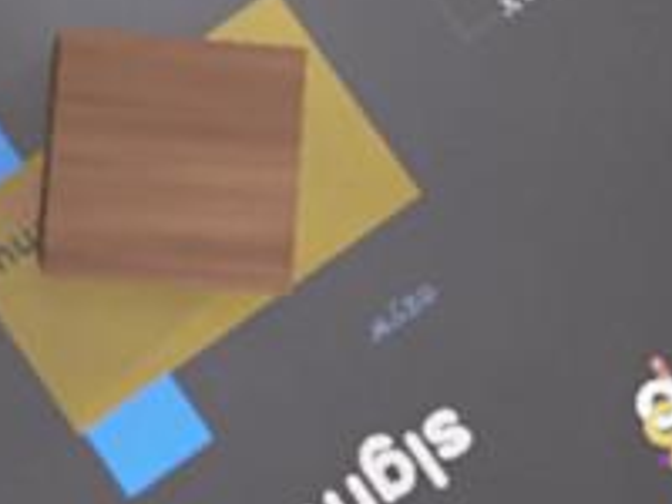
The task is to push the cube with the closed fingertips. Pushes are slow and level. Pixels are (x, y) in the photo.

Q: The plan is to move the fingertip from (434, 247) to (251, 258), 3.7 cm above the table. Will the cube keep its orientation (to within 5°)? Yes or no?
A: No
